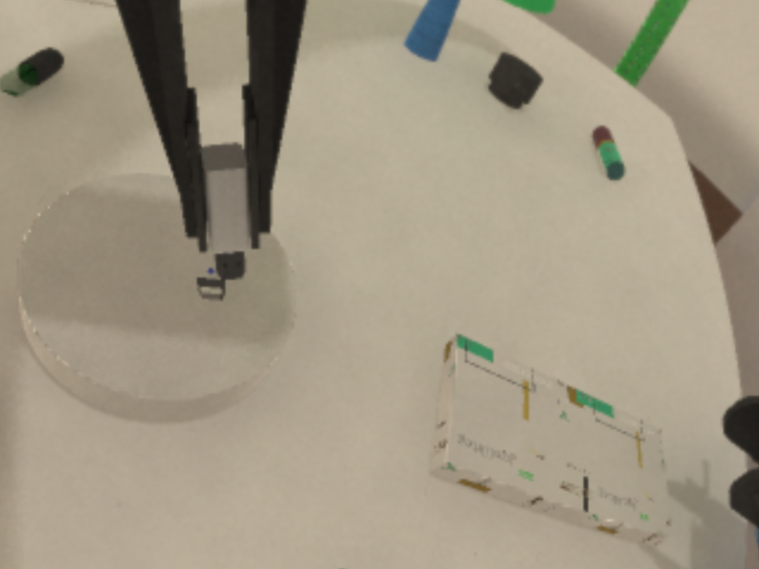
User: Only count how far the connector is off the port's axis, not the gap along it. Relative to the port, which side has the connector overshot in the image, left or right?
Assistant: Right
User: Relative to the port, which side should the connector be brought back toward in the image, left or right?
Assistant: Left
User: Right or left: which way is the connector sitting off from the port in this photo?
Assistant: right
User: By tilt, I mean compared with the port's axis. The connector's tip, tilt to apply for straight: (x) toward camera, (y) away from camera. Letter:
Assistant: y
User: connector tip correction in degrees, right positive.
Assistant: -18.0
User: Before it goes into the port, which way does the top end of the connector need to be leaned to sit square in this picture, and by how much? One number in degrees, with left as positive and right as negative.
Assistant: -18.0°
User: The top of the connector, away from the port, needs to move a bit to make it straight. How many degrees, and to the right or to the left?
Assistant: 18.0° to the right
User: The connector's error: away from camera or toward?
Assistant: Toward the camera.
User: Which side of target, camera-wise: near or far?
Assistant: Near.
